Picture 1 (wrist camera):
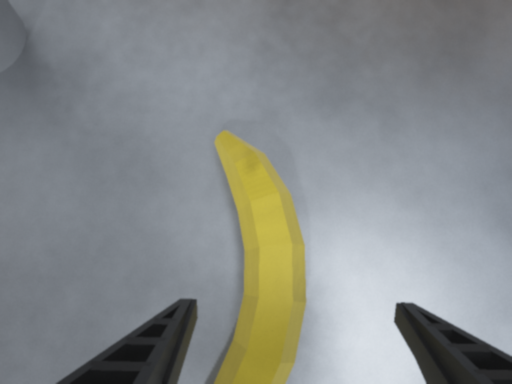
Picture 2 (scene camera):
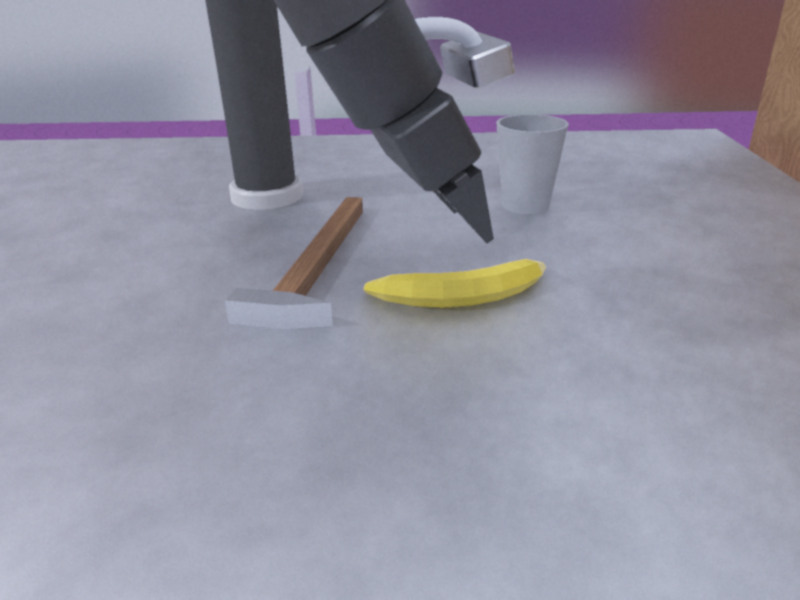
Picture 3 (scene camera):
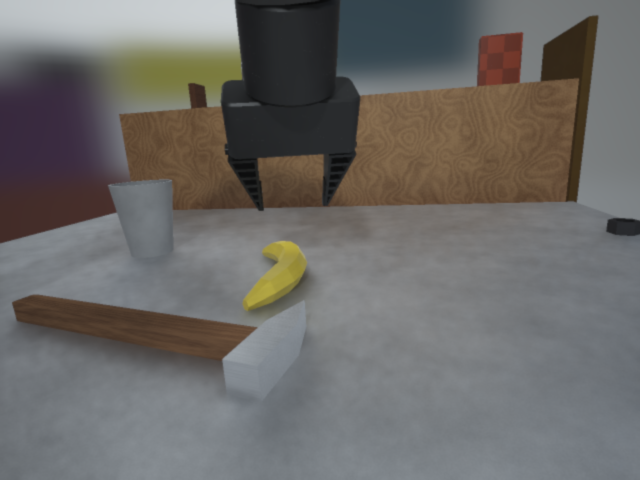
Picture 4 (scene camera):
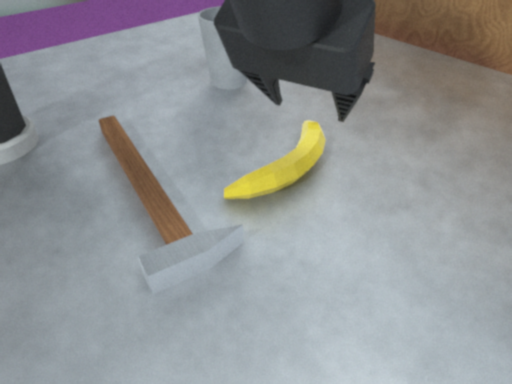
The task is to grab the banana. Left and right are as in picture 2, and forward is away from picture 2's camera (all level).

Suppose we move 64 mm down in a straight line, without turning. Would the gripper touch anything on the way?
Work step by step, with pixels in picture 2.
Path of the gripper's tip: [472, 224] to [469, 292]
Height above the table: 75 mm to 12 mm
Nothing is in the way.
Answer: No.
